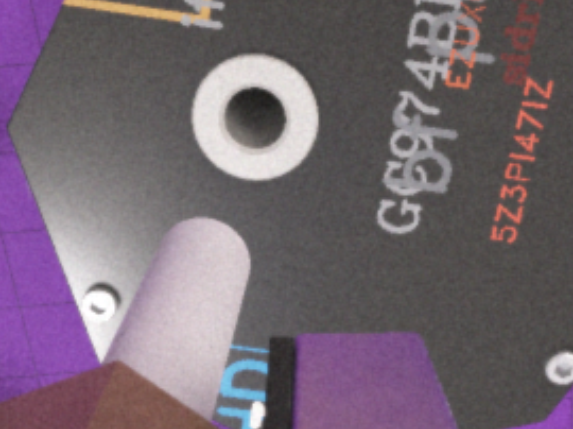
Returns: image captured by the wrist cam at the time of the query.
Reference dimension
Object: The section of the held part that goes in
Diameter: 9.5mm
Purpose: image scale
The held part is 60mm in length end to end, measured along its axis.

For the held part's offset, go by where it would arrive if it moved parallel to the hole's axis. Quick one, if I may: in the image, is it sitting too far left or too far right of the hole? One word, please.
left
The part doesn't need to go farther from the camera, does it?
Yes, it does.
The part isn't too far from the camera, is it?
No, it isn't.
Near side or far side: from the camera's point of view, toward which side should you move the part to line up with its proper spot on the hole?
Far side
